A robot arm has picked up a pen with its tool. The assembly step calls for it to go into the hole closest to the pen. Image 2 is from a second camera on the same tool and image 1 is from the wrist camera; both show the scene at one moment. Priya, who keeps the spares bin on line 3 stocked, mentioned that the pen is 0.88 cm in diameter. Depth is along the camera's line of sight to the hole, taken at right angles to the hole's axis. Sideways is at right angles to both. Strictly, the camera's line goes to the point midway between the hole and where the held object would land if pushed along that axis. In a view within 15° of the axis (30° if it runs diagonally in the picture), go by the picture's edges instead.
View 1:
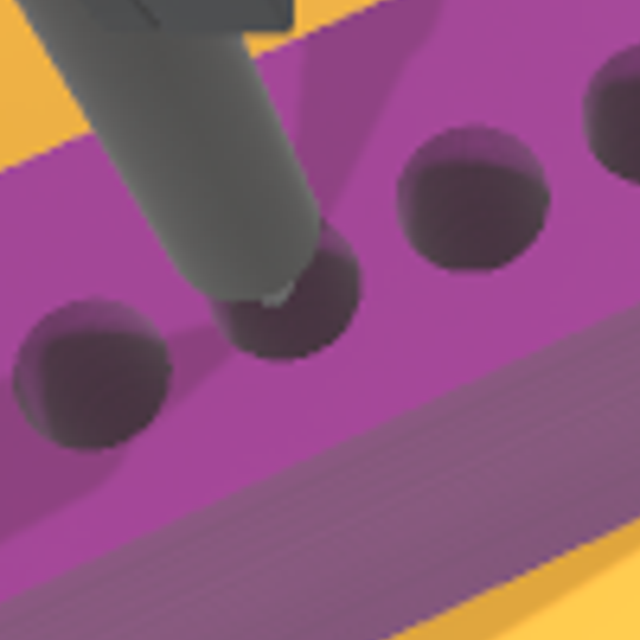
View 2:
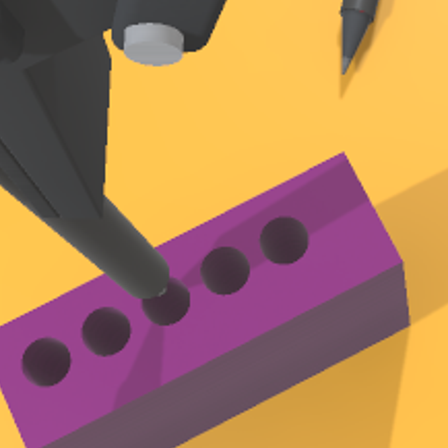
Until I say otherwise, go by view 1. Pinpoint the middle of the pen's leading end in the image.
[279, 299]

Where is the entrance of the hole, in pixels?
[284, 285]

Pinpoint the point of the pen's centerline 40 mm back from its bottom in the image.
[173, 95]

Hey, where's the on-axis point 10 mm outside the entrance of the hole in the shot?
[261, 243]

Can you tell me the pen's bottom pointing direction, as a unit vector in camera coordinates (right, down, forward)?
[-0.05, 0.30, 0.95]

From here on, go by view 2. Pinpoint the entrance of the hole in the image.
[165, 300]

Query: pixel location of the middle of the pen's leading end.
[164, 292]

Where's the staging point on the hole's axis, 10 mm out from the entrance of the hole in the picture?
[154, 289]

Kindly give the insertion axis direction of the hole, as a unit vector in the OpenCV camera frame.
[0.07, 0.25, 0.97]

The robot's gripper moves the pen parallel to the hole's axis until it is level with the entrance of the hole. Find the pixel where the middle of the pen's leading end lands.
[165, 294]

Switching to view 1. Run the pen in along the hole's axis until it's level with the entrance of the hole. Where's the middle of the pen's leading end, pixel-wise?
[283, 305]

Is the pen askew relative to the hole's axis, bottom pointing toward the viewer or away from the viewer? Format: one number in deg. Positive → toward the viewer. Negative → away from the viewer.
+1

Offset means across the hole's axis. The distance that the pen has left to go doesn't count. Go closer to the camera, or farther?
Farther.

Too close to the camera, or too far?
Too close.

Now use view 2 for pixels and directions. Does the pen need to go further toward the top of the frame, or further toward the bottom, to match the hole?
Further toward the bottom

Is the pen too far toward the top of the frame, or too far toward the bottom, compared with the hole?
Too far toward the top
